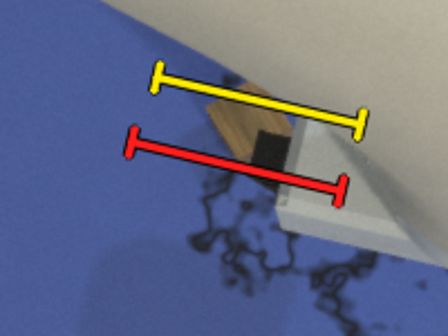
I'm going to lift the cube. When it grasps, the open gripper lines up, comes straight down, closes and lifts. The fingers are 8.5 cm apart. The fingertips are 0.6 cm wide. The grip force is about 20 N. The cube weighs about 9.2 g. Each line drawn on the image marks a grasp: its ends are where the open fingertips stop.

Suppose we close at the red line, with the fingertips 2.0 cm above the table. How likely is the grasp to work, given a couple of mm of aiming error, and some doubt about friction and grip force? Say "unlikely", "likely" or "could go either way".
unlikely
